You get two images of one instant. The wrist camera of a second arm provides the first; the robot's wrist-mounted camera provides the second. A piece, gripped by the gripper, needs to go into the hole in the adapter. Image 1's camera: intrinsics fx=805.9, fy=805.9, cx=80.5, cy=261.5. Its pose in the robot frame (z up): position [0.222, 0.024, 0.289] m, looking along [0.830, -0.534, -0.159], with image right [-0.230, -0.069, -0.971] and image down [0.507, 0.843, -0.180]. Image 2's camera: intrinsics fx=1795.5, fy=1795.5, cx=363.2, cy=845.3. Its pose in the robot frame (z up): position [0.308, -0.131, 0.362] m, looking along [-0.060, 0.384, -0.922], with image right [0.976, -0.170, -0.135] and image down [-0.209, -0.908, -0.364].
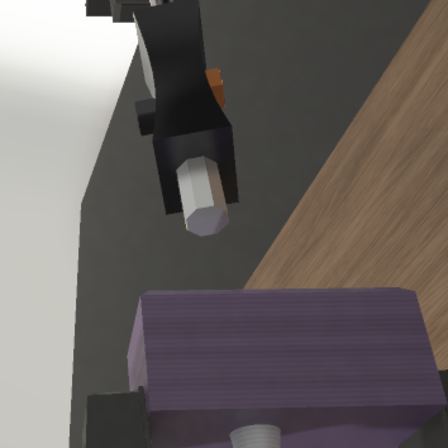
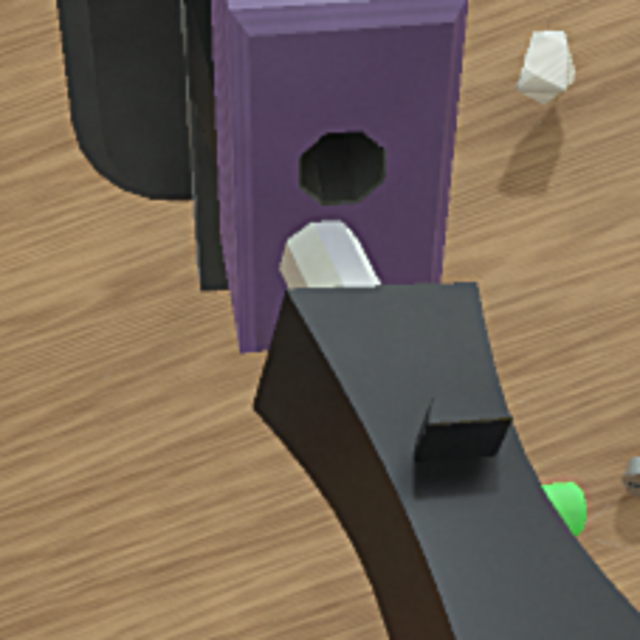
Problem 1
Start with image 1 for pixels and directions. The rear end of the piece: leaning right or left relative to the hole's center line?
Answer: Left
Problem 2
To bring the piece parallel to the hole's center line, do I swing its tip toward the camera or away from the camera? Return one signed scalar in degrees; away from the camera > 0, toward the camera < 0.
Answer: 11
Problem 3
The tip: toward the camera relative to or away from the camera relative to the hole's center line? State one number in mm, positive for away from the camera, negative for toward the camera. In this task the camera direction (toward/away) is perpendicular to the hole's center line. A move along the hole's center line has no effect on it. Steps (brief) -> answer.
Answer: Image 1: tip at [207, 221], hole at [236, 315]
Image 2: tip at [317, 252], hole at [342, 169]
Let g be the gap along the axis, d the offset away from image 1's camera, and s the offset to the right in image 1
s ≈ -2.1 mm
In image 1 it looks 13.2 mm out along the axis: 0.9 g - 0.44 d = 13.2
In image 2 it looks -3.1 mm across the axis (right is positive): 0.89 d - 0.45 s = -3.1
Solving: g = 12.4 mm, d = -4.5 mm
So: -4.5
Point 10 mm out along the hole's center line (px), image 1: [227, 251]
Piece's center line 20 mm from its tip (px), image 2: [413, 448]
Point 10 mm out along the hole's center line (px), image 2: [361, 257]
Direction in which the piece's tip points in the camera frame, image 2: [-0.34, -0.83, 0.45]
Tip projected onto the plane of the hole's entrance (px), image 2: [294, 139]
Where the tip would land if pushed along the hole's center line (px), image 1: [218, 302]
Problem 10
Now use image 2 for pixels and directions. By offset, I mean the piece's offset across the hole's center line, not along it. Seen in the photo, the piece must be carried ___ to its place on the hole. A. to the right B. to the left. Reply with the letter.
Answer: A
